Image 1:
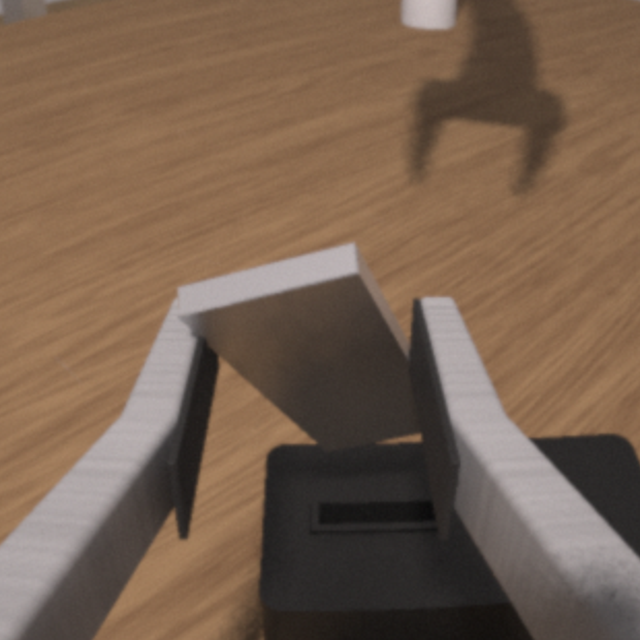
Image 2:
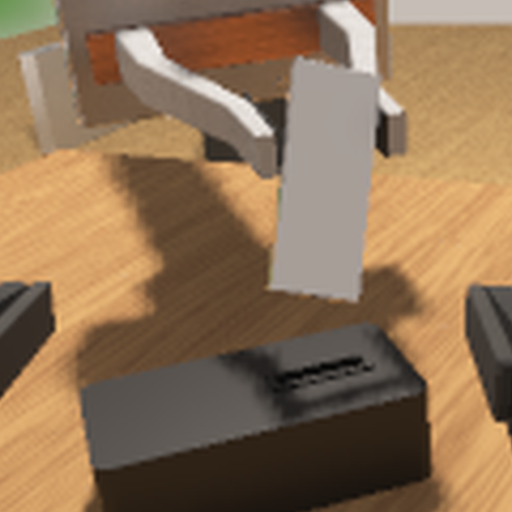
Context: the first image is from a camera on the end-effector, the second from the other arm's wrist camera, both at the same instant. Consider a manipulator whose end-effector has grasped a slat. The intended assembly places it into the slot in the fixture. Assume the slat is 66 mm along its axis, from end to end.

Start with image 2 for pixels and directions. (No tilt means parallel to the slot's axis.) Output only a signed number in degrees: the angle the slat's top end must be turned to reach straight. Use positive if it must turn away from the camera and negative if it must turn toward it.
-31
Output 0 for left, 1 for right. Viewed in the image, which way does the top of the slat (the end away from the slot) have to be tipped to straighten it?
0
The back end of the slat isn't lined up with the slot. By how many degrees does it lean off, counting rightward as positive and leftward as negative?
+12°
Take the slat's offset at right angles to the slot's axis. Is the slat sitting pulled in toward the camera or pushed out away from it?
Pulled in toward the camera, 1.8 mm.
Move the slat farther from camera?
Yes
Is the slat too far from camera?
No
